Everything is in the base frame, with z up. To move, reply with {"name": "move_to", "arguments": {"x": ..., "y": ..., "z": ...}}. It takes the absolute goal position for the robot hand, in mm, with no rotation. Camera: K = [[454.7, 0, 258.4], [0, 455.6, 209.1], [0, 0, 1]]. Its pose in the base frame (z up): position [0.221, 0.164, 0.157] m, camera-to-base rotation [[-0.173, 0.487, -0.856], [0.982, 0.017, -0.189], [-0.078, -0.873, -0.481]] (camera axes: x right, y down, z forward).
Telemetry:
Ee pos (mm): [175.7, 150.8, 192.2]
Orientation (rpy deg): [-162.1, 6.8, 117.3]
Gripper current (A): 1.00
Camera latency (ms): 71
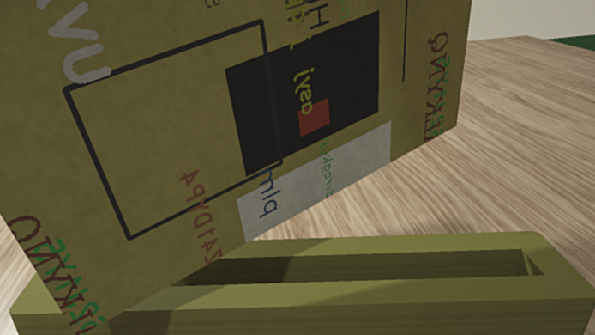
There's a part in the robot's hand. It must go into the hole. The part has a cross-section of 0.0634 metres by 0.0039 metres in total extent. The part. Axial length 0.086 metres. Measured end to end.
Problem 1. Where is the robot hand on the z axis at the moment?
192.2
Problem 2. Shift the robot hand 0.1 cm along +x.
{"name": "move_to", "arguments": {"x": 176.7, "y": 150.8, "z": 192.2}}
